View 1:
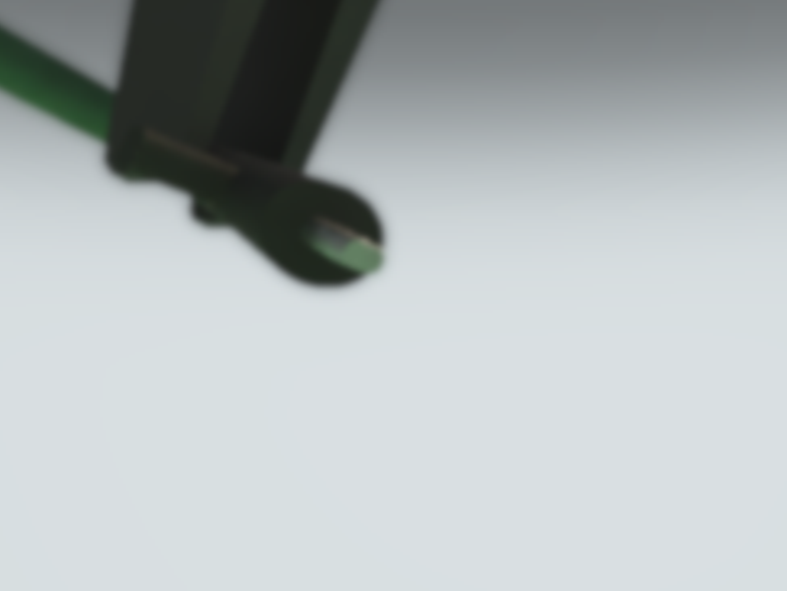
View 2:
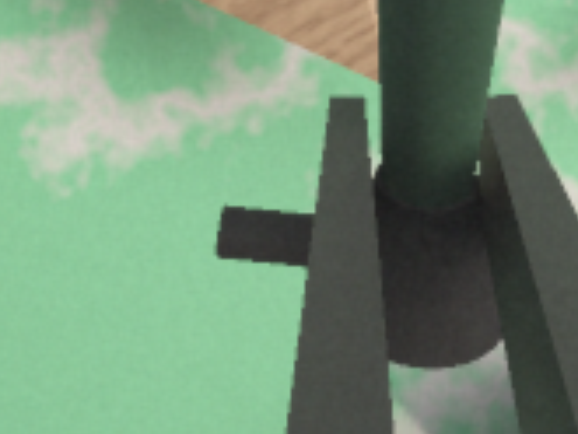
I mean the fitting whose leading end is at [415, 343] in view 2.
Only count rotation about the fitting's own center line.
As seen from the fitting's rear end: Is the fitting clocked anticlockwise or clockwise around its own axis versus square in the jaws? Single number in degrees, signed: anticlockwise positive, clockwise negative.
-6
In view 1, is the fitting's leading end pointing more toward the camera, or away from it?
Toward
